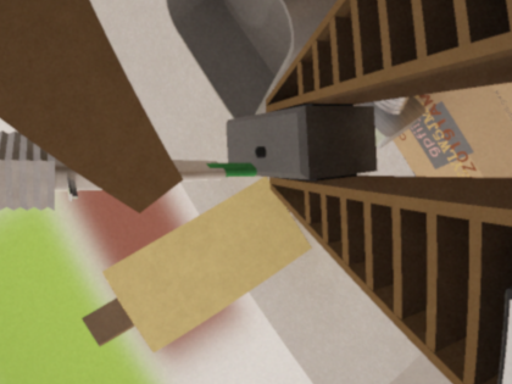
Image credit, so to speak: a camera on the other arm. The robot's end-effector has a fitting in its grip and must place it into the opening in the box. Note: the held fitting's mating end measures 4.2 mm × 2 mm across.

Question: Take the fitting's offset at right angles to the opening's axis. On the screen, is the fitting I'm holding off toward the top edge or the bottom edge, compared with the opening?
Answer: bottom
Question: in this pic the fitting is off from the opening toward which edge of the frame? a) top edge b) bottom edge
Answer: b
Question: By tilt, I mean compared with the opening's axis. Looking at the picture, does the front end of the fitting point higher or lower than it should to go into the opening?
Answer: lower
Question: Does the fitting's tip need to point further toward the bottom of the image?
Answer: No
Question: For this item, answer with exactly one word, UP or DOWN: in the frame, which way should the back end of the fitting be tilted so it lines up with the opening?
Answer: DOWN
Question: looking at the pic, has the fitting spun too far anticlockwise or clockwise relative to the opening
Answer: clockwise
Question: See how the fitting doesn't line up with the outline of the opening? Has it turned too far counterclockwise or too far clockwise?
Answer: clockwise
